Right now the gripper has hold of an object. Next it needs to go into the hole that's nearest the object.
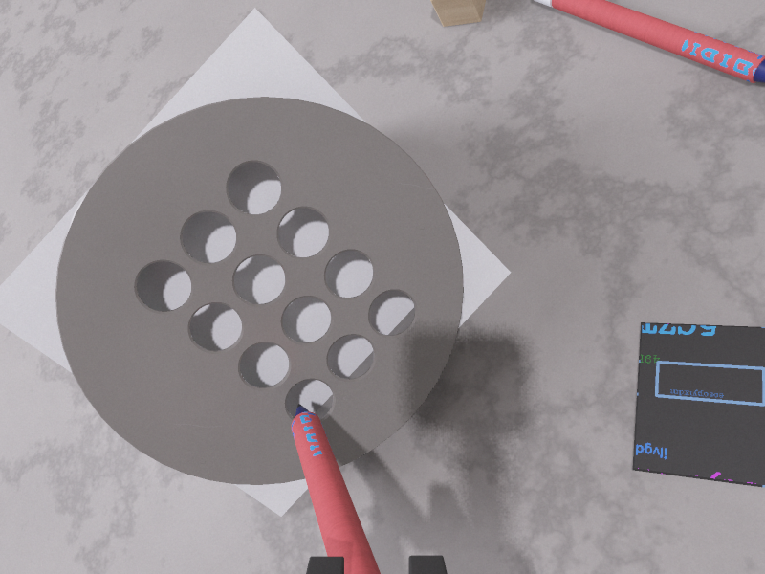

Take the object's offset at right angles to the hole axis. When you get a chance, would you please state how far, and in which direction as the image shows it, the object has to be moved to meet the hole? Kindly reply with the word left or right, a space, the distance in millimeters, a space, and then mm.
right 4 mm
